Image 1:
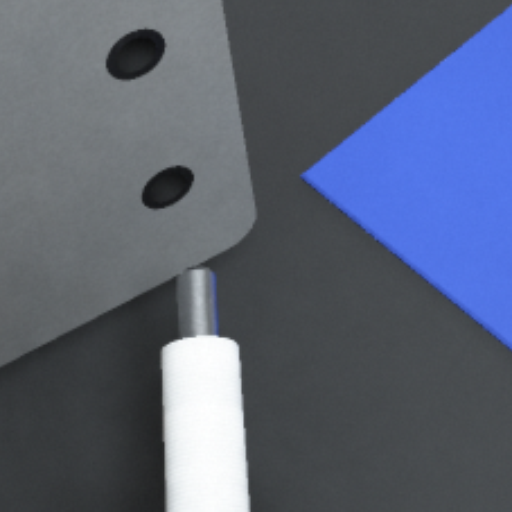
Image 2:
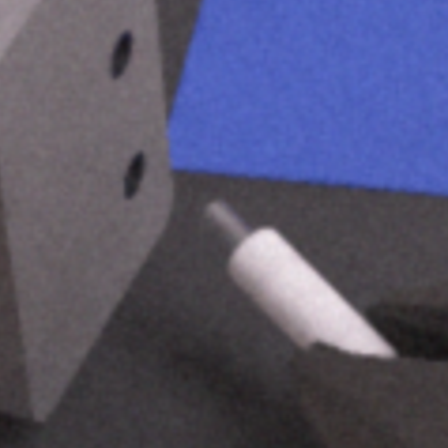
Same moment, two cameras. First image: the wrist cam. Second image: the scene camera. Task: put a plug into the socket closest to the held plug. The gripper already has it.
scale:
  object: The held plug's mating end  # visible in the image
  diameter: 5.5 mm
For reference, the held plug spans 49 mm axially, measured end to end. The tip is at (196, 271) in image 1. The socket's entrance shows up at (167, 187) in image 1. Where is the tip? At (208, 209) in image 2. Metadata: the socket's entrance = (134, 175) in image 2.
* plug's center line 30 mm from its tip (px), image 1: (207, 501)
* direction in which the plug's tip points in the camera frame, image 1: [-0.07, -0.81, 0.58]
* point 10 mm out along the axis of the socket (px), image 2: (187, 190)
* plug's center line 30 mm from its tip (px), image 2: (325, 327)
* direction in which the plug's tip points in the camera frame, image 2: [-0.67, -0.64, 0.39]
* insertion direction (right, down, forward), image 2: [-0.93, -0.25, 0.28]
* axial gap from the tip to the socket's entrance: 15.1 mm
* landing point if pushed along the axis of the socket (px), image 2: (127, 186)
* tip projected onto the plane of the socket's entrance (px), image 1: (150, 196)
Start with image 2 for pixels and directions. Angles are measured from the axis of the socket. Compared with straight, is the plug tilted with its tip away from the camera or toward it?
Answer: It's tilted with its tip away from the camera.
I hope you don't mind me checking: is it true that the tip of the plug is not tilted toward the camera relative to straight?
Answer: Yes
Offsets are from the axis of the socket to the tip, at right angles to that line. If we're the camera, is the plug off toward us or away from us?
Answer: toward us
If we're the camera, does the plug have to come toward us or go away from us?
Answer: away from us
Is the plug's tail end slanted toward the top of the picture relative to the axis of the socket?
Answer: no
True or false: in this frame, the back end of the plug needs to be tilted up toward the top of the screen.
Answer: True
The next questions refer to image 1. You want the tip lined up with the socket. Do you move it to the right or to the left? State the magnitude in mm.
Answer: right, 2.8 mm
